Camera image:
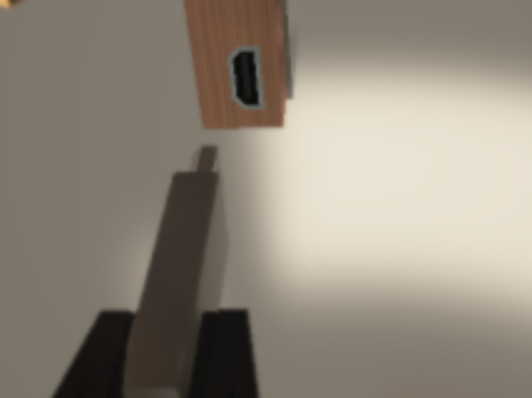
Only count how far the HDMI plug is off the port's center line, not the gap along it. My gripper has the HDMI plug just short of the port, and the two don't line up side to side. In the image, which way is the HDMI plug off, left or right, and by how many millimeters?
Left, 3 mm
